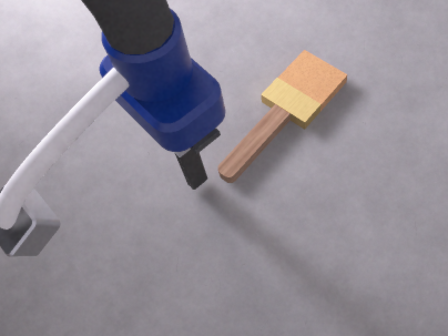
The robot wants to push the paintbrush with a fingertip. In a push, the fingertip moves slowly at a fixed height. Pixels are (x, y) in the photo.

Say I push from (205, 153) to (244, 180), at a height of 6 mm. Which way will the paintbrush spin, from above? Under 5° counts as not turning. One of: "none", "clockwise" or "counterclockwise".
counterclockwise
